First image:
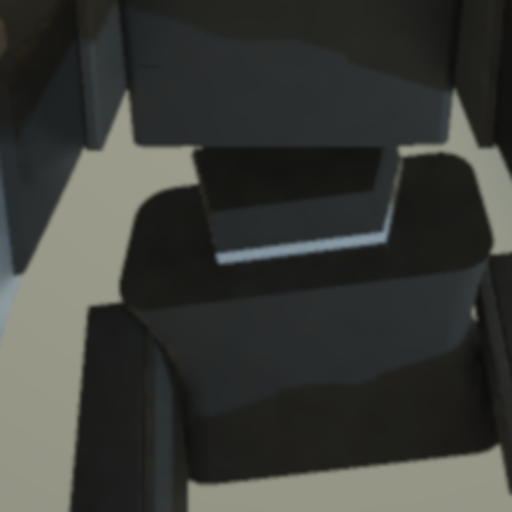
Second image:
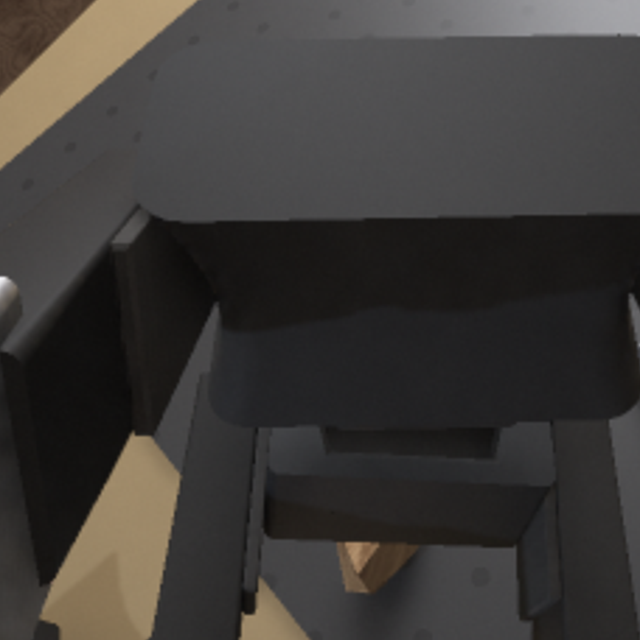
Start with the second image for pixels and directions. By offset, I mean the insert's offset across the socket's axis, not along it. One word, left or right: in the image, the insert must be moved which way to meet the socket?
left
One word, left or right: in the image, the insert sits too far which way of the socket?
right
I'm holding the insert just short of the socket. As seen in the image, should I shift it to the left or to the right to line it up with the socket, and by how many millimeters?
To the left, 0.7 mm
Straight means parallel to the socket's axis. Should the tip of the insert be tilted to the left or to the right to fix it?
The tip should be tilted to the left.
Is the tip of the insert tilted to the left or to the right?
The tip is tilted to the right.
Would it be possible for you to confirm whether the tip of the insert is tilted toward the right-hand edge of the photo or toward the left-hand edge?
It is tilted toward the right-hand edge.
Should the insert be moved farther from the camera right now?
Yes
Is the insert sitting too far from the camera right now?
No
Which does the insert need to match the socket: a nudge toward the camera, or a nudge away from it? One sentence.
It needs a nudge away from the camera.
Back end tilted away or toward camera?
toward
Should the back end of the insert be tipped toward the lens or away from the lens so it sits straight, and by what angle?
Away from the lens, 2°
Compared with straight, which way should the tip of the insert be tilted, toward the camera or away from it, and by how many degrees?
Toward the camera, 2°
